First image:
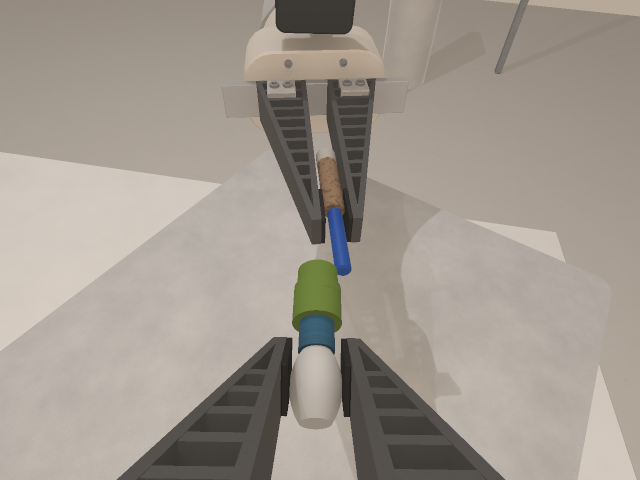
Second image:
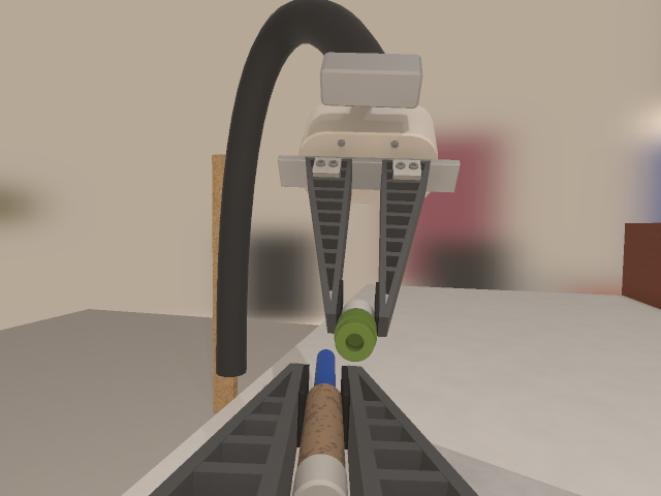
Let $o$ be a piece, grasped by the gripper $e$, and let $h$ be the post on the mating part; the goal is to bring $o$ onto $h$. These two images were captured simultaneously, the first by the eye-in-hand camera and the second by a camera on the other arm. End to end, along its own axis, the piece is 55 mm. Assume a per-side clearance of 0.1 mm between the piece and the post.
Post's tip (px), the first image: (343, 272)
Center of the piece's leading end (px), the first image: (317, 271)
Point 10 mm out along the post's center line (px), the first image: (346, 292)
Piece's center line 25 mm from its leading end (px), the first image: (316, 329)
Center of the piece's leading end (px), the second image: (354, 342)
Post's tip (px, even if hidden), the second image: (325, 357)
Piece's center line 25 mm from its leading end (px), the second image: (356, 326)
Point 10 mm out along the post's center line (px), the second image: (326, 348)
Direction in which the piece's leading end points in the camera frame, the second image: [-0.09, 0.06, -0.99]
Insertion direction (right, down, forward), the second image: [0.00, 0.08, -1.00]
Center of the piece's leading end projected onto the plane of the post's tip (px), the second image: (355, 345)
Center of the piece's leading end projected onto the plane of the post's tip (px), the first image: (317, 265)

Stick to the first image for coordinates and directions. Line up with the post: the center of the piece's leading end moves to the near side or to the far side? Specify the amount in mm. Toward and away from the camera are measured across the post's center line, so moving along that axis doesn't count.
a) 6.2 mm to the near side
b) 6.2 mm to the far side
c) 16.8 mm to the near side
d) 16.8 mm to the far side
b

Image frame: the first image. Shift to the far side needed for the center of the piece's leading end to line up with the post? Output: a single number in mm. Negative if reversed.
6.2

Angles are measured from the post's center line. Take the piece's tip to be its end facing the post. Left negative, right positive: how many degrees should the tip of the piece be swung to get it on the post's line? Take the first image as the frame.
-5°

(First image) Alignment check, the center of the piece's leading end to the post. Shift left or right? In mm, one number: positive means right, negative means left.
9.9
